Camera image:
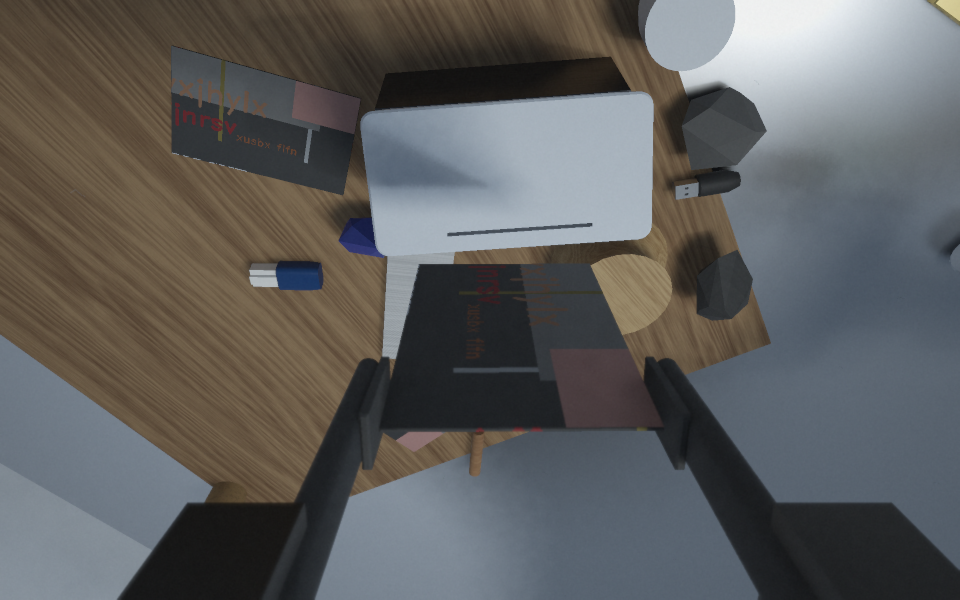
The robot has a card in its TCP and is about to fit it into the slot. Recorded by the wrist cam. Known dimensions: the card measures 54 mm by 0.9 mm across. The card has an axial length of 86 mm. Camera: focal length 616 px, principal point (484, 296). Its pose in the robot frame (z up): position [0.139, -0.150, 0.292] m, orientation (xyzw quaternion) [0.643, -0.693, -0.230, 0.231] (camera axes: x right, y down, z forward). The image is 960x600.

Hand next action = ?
Swing the card's rear end 6 deg toward the top of the picture, pivoting on its tip. Twist it 4 deg counterclockwise, as seen from its rear end. Shift the card 6.9 mm right and 3.2 mm toward the top of the picture. Then guide it straight in.
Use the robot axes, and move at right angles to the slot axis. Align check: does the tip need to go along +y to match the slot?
no
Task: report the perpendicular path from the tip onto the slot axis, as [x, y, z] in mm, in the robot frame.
[2.6, -7.1, -0.9]
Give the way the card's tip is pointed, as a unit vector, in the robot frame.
[-0.24, 0.00, -0.97]
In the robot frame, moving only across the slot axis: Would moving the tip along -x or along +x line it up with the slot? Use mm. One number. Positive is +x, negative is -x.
2.6
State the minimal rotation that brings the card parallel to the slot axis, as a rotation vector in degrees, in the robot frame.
[0, 6, 0]
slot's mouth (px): (519, 229)
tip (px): (504, 264)
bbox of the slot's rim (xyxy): [449, 223, 590, 236]
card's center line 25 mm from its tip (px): (507, 297)
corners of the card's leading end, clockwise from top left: (423, 263), (585, 263), (585, 266), (423, 266)
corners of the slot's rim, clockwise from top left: (449, 232), (590, 223), (590, 226), (449, 236)
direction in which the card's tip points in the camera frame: [-0.01, -0.41, 0.91]
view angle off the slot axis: 12 deg
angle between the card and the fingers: 6 deg
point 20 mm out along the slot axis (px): (522, 241)
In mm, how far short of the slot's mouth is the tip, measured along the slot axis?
Can't tell exactly from nearly end-on: roughly 19 to 44 mm. A look from the side would help.
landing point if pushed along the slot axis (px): (501, 238)
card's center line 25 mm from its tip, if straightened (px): (507, 288)
